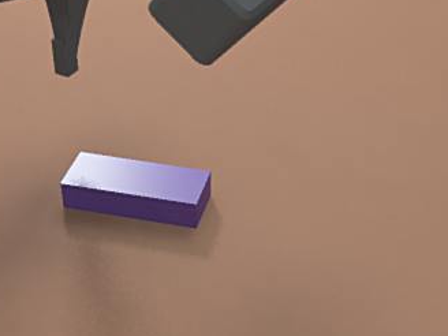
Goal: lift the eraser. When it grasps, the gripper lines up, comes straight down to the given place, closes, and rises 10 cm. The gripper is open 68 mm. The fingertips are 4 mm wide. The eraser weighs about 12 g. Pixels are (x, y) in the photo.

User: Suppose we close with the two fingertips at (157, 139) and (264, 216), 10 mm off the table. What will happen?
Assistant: It slips out as the fingers close.
